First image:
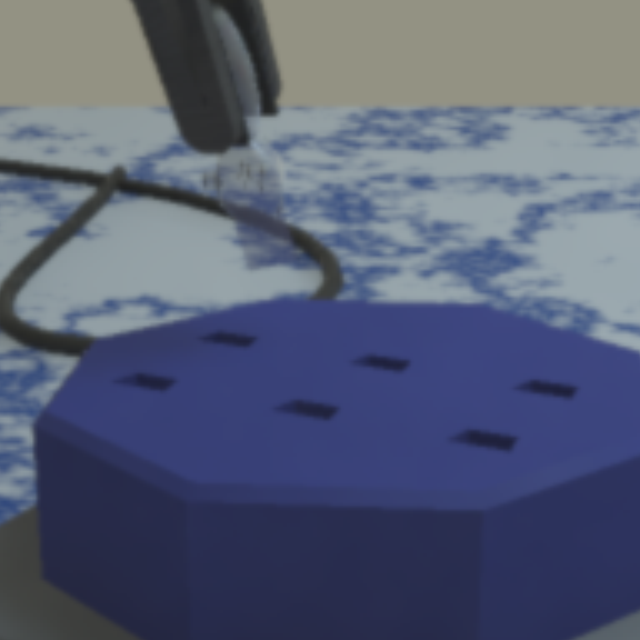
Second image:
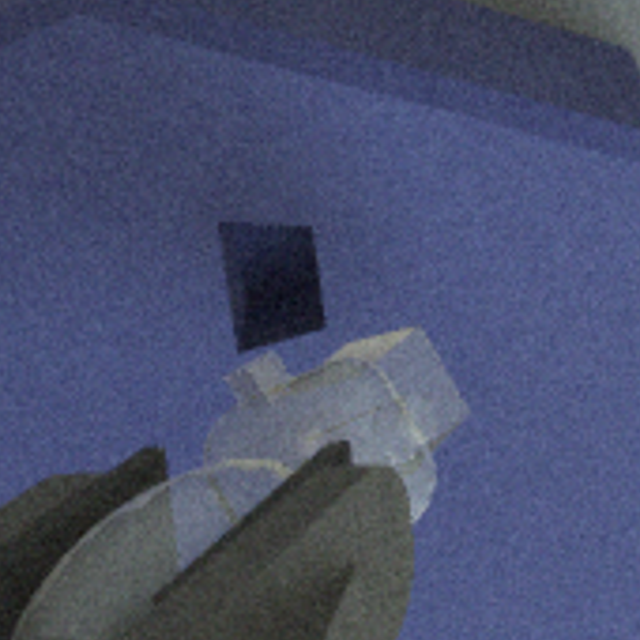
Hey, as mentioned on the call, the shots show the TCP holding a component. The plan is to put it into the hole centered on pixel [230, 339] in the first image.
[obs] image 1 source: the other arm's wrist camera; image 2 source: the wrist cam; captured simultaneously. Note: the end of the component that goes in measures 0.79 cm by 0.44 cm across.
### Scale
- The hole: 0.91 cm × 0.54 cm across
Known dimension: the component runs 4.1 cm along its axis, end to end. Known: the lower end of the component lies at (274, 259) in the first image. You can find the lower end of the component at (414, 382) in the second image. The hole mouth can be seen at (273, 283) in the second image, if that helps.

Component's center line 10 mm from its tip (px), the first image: (257, 203)
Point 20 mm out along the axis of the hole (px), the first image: (227, 210)
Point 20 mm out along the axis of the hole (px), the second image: (249, 411)
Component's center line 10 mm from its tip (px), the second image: (350, 440)
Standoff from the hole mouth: 11.0 mm
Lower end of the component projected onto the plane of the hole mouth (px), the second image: (416, 315)
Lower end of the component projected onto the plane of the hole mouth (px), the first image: (275, 328)
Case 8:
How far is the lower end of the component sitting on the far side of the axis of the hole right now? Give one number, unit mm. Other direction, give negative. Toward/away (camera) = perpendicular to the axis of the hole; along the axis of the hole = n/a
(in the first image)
5.3
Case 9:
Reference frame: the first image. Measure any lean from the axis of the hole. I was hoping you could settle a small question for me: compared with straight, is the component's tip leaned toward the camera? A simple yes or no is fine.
No
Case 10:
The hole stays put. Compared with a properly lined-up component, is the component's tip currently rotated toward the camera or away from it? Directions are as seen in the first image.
The tip is rotated 13° away from the camera.
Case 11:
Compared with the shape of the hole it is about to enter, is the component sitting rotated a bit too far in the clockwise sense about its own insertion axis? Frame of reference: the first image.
No
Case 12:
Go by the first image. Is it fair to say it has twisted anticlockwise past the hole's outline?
Yes
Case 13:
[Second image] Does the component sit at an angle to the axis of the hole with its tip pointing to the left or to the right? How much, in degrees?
Right, 19°
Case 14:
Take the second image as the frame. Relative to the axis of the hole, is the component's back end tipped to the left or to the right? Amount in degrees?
Left, 19°
